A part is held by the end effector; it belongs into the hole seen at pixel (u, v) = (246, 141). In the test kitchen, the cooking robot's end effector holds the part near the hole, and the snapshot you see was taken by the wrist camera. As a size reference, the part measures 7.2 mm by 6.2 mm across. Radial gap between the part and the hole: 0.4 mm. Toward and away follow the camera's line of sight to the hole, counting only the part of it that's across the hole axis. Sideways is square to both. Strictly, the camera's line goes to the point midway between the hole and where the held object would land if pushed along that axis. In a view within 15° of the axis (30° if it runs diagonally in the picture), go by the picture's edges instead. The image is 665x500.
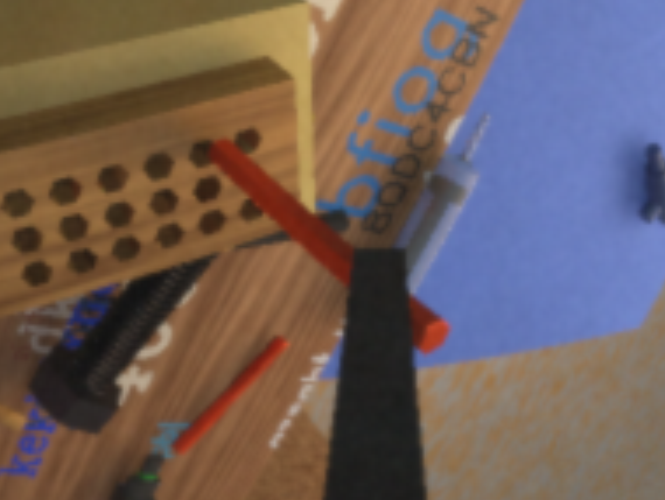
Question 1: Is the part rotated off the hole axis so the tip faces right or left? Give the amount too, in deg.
Left, 4°
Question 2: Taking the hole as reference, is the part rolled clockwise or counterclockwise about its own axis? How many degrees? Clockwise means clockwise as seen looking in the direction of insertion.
Hard to tell from this view: somewhere between 18° clockwise and 16° counterclockwise. I'd look again from closer, or from another side.
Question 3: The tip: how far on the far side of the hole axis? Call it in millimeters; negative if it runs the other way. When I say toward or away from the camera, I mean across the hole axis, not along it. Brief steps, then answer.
Tip at [220, 150], hole at [246, 141]
Gap along the axis ≈ 1.2 mm
Pushed straight in, it lands at [218, 148]
Its miss has a component of 14.0 px toward the camera
Scale that way ≈ 3.38 px/mm
Offset = 14.0 / 3.38 = 4.1 mm
Answer: -4.1
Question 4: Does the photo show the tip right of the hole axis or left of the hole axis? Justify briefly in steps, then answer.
Tip at [220, 150], hole at [246, 141]
Gap along the axis ≈ 1.2 mm
Pushed straight in, it lands at [218, 148]
Its miss has a component of 25.8 px left
Scale that way ≈ 4.22 px/mm
Offset = 25.8 / 4.22 = 6.1 mm
Answer: Left
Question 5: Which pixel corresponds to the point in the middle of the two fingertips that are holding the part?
[378, 278]
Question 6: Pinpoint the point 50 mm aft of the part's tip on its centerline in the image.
[343, 261]
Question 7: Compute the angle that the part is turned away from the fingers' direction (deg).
38°
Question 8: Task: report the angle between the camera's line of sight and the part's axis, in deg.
37°
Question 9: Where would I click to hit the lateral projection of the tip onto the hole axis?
[249, 144]
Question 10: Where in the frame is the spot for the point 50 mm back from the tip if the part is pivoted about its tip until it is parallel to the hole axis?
[329, 275]
